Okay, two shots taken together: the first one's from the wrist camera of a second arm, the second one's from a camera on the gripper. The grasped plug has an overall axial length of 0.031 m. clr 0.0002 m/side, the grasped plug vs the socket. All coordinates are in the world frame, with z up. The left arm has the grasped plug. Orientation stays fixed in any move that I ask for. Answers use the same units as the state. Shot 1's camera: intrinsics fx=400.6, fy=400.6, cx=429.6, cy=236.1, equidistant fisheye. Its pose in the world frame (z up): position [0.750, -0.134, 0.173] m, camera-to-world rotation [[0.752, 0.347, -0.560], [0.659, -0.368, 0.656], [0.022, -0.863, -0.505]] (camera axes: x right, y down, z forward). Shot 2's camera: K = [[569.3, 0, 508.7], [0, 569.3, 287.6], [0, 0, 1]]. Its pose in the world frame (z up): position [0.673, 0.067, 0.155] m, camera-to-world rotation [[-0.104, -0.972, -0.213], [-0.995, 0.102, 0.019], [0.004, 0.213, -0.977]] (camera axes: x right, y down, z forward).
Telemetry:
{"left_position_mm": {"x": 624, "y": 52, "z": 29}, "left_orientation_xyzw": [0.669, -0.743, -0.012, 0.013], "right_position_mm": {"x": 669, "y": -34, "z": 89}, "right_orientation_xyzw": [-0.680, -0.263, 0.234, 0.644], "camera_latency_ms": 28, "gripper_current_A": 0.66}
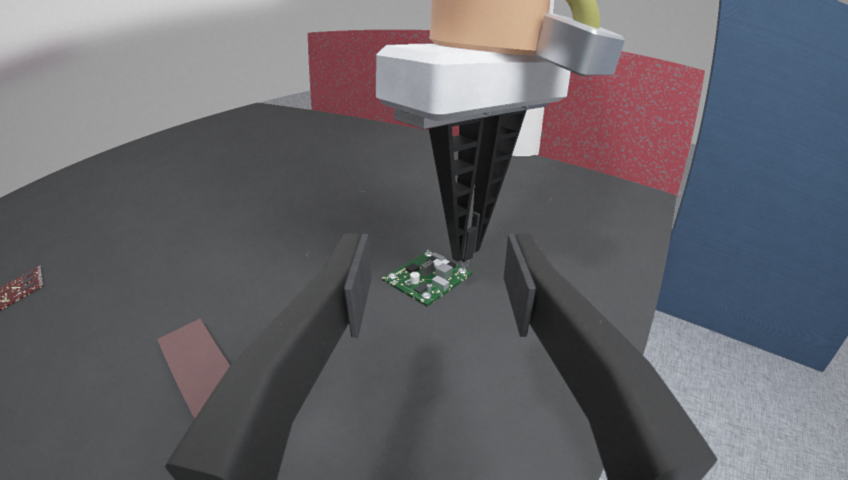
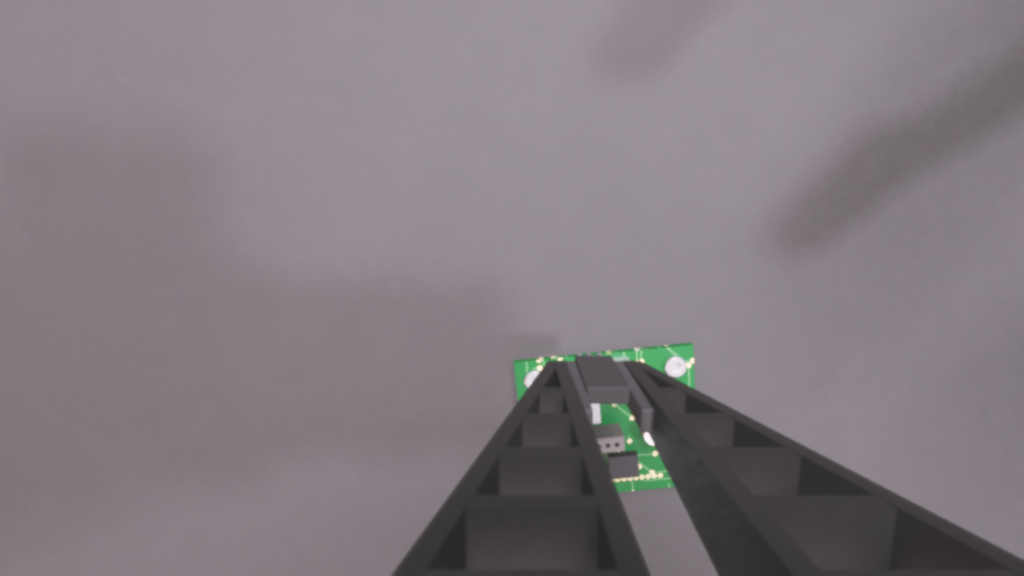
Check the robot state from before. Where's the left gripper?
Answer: {"x": 624, "y": 52, "z": 29}
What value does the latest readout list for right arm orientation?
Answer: [-0.680, -0.263, 0.234, 0.644]
